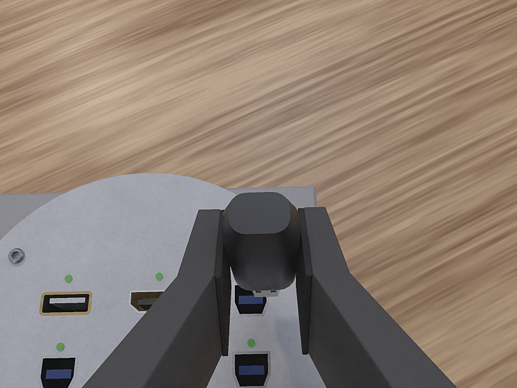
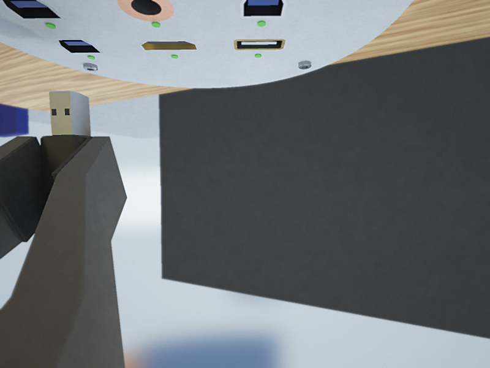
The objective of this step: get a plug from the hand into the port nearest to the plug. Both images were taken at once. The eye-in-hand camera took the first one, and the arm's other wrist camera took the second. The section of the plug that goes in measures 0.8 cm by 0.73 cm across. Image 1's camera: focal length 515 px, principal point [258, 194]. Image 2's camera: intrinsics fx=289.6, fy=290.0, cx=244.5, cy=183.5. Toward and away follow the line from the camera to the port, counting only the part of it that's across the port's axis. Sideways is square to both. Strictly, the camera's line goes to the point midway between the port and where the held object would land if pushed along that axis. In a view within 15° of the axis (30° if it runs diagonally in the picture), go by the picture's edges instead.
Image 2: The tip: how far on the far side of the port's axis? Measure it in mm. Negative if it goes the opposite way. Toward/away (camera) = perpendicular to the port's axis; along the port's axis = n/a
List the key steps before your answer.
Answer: Tip at [67, 93], port at [78, 46]
Gap along the axis ≈ 12.3 mm
Pushed straight in, it lands at [66, 49]
Its miss has a component of 5.3 px farther from the camera
Scale that way ≈ 1.42 px/mm
Offset = 5.3 / 1.42 = 3.7 mm
Answer: 3.7
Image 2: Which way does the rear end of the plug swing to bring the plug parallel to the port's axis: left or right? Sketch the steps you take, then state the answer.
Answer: Tip at [67, 93]
10 mm back along its center line: [69, 129]
If it were straight, that would be at [68, 129]
The difference has a component of 1.4 px right
At about 4.16 px/mm, that's 1.4 / 4.16 = 0.3 mm
Its rear end leans asin(0.3 / 10) = 2° that way, so its tip points left
Answer: left
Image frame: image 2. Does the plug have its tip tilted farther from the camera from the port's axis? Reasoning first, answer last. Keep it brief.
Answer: Tip at [67, 93]
10 mm back along its center line: [69, 129]
If it were straight, that would be at [68, 129]
The difference has a component of 0.2 px farther from the camera
At about 0.53 px/mm, that's 0.2 / 0.53 = 0.4 mm
Its rear end leans asin(0.4 / 10) = 2° that way, so its tip points closer to the camera
Answer: no
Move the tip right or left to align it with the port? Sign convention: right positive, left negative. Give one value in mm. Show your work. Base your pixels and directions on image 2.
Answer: Tip at [67, 93], port at [78, 46]
Gap along the axis ≈ 12.3 mm
Pushed straight in, it lands at [66, 49]
Its miss has a component of 11.9 px left
Scale that way ≈ 4.28 px/mm
Offset = 11.9 / 4.28 = 2.8 mm
Answer: 2.8
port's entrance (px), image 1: [250, 299]
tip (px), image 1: [266, 282]
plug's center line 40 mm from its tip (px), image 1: [260, 224]
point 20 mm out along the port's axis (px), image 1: [247, 283]
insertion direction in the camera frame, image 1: [0.02, 0.37, 0.93]
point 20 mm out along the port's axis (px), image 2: [79, 120]
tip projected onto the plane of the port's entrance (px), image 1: [266, 291]
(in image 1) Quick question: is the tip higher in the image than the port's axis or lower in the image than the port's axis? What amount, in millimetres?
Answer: higher, 1.9 mm
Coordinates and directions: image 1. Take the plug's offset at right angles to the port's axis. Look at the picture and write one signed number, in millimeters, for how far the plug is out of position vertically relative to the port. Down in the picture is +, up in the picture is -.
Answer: -1.9 mm
